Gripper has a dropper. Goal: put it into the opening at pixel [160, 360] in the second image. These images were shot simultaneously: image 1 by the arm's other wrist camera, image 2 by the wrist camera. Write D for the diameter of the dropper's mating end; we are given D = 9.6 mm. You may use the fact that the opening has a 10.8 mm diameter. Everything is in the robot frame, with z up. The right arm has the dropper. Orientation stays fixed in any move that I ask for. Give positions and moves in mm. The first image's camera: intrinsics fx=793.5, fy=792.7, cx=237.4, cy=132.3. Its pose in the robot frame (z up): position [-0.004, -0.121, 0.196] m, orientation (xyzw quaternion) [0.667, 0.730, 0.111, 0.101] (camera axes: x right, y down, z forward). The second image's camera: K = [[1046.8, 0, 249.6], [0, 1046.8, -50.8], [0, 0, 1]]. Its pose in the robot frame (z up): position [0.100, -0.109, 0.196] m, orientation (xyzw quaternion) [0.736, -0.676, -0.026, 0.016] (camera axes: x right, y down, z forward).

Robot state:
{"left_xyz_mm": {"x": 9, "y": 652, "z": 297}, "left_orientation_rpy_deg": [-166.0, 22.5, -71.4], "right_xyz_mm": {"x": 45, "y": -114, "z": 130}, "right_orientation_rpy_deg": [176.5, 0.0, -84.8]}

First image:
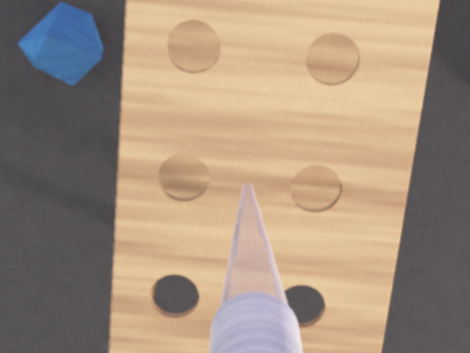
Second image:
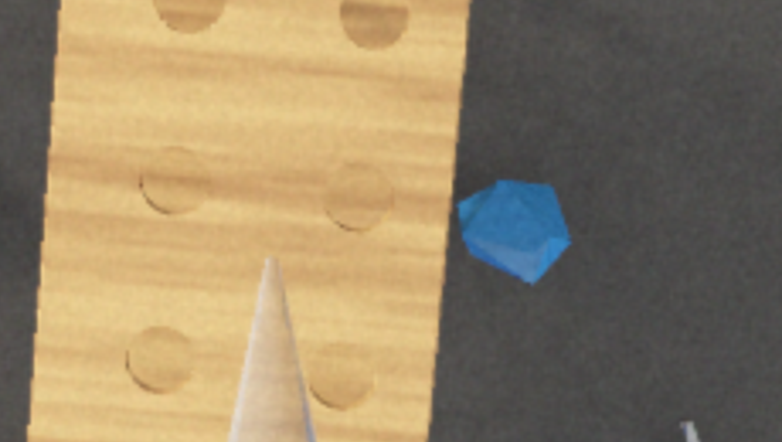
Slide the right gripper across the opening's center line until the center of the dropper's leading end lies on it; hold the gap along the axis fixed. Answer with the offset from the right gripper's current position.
{"x": -22, "y": 15, "z": 0}
